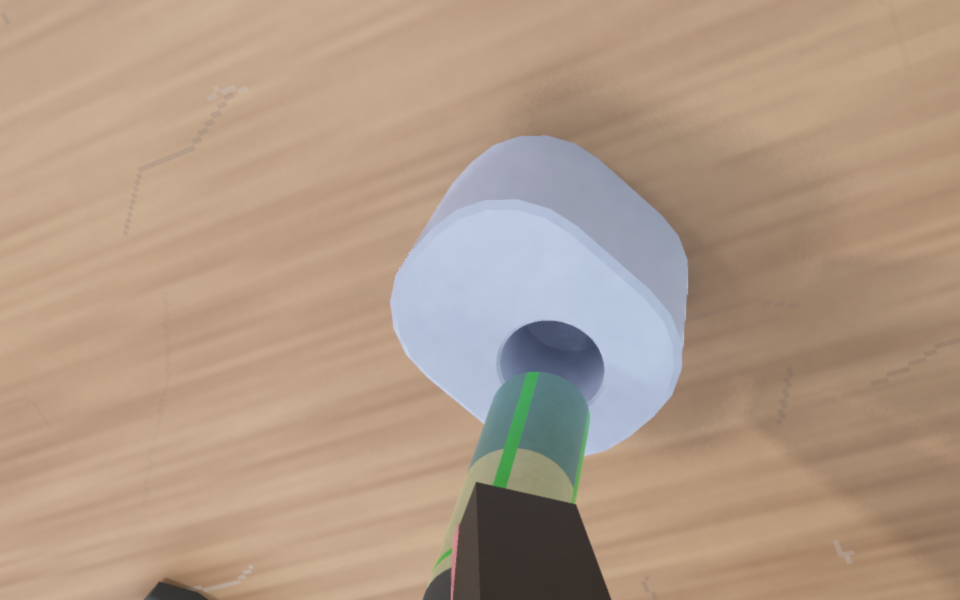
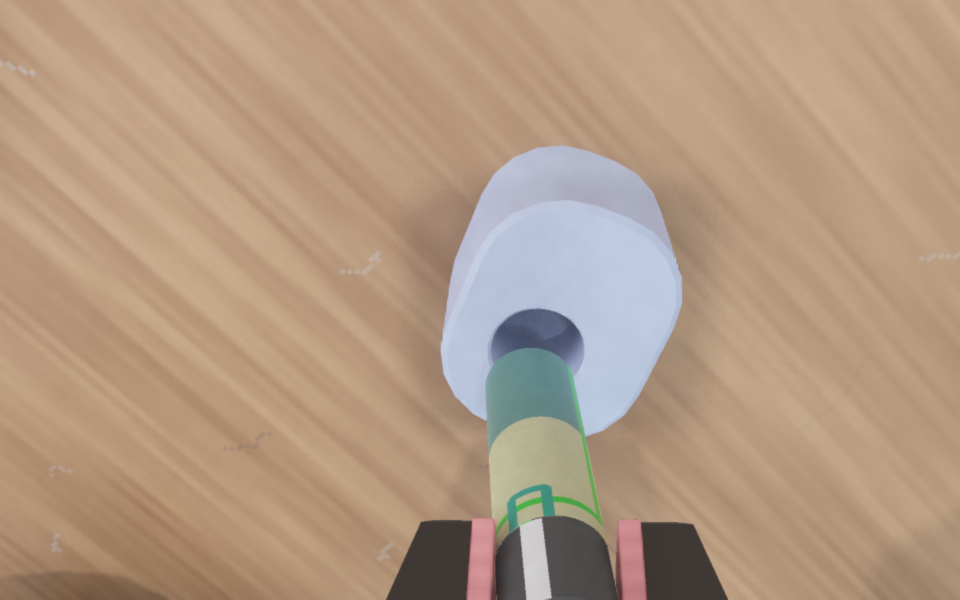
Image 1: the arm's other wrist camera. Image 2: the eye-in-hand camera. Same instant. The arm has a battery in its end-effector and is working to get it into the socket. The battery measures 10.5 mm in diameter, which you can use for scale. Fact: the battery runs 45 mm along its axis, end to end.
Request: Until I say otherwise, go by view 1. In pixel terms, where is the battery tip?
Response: [540, 414]
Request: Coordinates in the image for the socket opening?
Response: [551, 368]
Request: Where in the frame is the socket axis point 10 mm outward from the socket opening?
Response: [537, 417]
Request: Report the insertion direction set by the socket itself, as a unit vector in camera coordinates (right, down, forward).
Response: [0.19, -0.44, 0.87]
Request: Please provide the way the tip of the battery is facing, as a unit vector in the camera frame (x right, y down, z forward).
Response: [0.18, -0.40, 0.90]
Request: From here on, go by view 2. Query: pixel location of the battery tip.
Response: [529, 385]
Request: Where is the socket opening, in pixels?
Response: [537, 352]
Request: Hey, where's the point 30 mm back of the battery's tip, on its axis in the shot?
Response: [550, 544]
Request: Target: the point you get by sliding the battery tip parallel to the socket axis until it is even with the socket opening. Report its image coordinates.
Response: [529, 354]
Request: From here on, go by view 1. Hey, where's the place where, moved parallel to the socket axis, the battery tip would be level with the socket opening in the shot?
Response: [550, 377]
